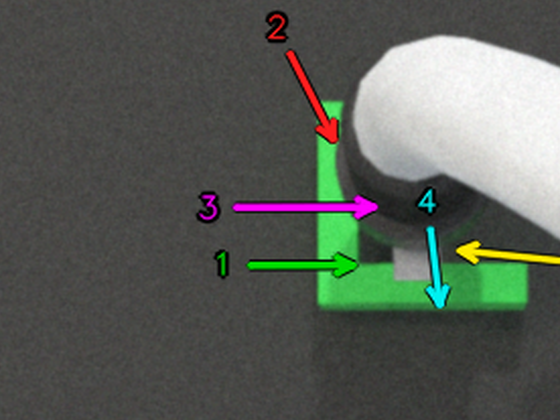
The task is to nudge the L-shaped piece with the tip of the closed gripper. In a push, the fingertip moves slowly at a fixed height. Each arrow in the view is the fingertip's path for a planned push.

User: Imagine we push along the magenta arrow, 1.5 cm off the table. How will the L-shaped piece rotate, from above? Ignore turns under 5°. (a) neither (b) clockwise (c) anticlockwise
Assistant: b
